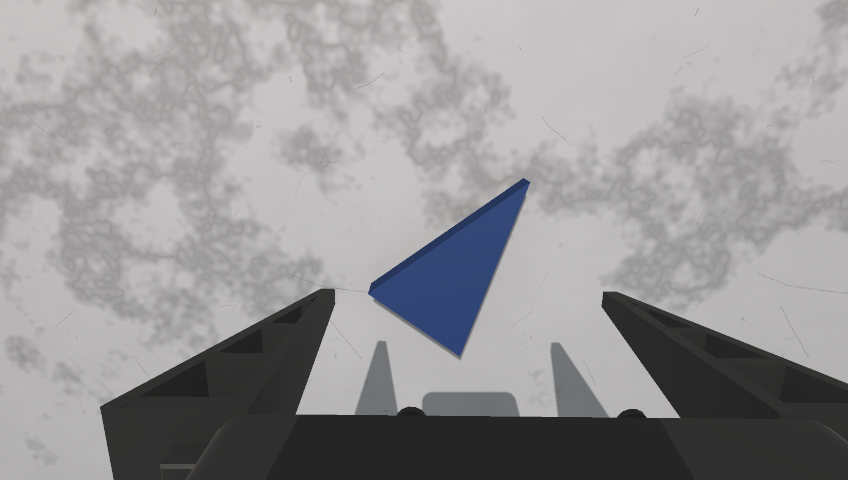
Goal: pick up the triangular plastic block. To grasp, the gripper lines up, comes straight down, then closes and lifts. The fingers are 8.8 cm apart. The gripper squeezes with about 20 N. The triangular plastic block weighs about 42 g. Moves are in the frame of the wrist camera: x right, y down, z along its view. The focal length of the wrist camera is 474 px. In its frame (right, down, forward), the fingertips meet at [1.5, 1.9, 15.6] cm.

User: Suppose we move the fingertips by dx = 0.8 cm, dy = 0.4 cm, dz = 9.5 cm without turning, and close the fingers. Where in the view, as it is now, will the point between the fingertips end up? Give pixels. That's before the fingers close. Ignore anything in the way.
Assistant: [467, 282]

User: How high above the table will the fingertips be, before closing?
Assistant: 1.0 cm

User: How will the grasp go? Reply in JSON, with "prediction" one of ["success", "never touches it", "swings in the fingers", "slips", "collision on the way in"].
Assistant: {"prediction": "collision on the way in"}

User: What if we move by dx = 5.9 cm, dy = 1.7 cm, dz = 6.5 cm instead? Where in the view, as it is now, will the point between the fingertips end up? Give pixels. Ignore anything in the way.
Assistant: [582, 316]

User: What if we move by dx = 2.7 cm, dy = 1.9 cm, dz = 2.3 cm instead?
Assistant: [533, 339]
